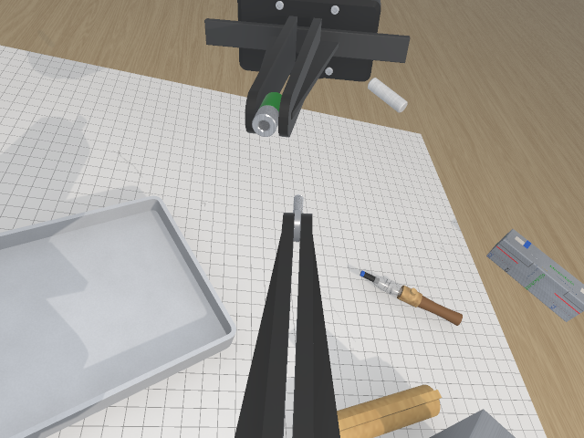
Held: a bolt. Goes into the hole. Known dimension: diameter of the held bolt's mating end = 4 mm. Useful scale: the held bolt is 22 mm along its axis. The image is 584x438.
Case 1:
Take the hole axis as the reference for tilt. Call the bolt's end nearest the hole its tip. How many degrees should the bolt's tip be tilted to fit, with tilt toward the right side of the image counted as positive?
9°

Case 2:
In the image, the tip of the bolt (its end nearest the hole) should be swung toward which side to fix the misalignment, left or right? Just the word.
right

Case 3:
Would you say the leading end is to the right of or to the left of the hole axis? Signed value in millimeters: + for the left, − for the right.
-23

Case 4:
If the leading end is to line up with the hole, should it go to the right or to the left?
Left

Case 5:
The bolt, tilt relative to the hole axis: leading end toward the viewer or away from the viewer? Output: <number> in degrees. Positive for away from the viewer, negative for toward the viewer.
-6

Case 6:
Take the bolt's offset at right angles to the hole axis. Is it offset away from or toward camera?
Away

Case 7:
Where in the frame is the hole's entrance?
[263, 126]

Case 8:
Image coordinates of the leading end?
[298, 197]

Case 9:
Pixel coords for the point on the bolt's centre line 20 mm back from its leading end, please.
[296, 233]

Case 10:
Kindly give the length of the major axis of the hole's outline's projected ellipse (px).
11 px

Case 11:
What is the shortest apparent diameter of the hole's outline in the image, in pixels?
10 px

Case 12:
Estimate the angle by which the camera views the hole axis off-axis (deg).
28°

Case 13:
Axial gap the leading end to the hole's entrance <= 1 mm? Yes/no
No

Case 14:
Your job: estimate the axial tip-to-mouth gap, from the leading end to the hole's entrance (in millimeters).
12 mm

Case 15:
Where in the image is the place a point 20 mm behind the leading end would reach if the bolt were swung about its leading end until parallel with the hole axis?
[291, 227]

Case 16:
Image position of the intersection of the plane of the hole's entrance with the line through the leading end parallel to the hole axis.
[302, 182]
